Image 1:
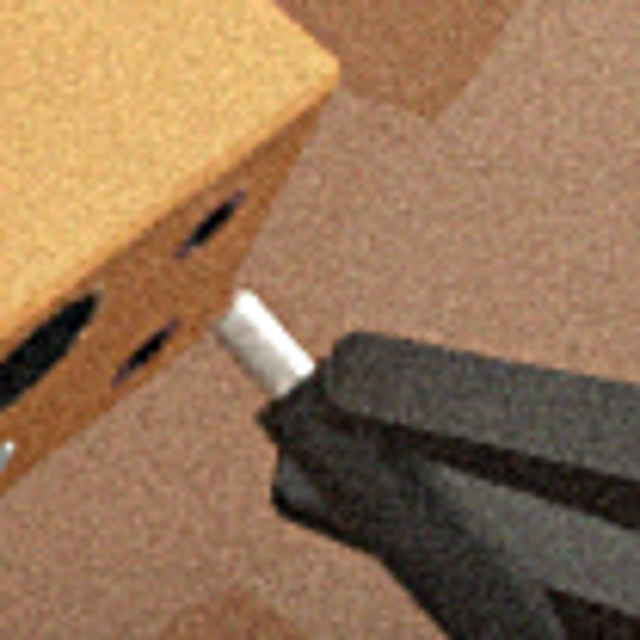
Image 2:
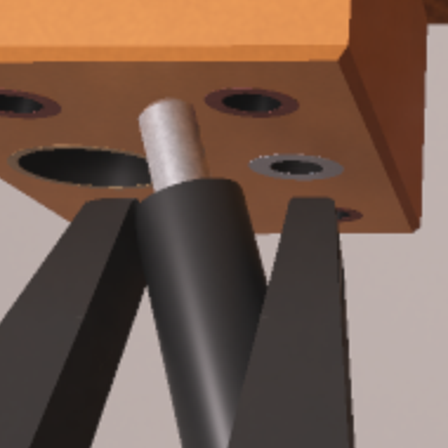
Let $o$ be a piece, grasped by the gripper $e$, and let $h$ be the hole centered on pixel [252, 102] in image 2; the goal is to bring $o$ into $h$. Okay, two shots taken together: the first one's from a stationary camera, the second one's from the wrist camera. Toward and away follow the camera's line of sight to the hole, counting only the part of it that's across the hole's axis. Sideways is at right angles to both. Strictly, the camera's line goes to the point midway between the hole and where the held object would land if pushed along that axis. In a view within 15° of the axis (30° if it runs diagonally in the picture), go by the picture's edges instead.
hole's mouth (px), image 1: (145, 351)
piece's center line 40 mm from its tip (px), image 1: (496, 614)

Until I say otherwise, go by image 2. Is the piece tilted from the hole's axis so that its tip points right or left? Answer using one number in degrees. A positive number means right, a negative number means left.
-17

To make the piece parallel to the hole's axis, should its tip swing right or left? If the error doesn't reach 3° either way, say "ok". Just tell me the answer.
right

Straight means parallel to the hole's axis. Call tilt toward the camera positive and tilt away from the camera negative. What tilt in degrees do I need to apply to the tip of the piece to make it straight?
+12°

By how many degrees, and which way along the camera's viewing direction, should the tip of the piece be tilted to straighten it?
12° toward the camera
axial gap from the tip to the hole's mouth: 2.4 mm
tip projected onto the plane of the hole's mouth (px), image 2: (167, 85)
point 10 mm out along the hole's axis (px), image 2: (243, 194)

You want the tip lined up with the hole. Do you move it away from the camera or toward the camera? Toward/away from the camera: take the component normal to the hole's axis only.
away

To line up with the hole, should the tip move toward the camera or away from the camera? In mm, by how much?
away, 3.4 mm
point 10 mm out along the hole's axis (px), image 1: (219, 422)
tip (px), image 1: (220, 303)
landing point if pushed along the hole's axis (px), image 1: (202, 286)
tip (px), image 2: (165, 107)
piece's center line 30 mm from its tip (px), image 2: (233, 392)

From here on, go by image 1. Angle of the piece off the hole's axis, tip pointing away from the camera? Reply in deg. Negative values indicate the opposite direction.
-20
